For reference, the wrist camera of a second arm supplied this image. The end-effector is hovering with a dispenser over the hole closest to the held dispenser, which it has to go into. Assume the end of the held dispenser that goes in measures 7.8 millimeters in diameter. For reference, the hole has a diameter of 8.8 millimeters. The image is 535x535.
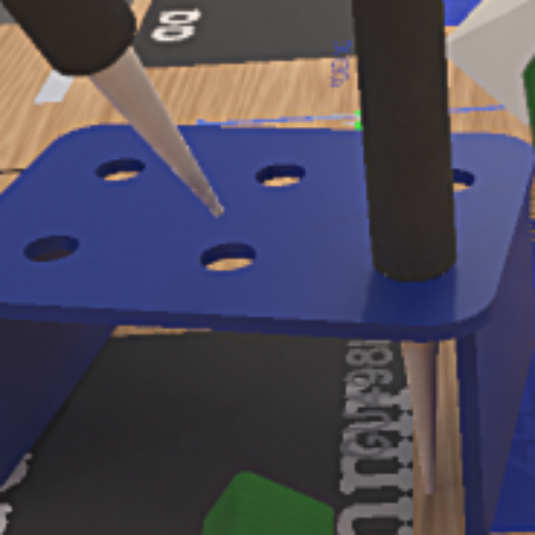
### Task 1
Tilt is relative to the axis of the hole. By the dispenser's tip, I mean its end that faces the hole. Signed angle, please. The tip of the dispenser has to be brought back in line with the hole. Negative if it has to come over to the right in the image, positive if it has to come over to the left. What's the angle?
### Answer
18°
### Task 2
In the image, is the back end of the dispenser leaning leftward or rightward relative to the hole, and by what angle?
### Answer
Leftward, 18°
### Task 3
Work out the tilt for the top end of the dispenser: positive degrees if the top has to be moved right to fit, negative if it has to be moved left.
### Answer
+18°
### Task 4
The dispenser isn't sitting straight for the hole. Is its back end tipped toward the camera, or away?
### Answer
Toward
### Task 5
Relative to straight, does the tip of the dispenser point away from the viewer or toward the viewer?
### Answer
away
